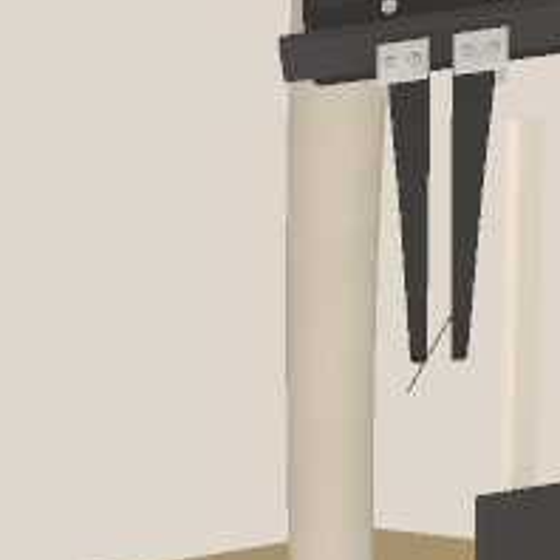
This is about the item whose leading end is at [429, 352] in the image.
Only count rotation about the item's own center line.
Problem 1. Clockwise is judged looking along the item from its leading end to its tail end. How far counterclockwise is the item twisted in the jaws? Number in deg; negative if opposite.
-30

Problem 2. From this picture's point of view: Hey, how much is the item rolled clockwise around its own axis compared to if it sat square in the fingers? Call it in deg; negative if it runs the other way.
+30

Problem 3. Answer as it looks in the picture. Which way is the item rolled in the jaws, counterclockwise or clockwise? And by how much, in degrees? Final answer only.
clockwise, 30 deg

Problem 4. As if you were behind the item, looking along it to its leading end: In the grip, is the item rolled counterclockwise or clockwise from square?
counterclockwise
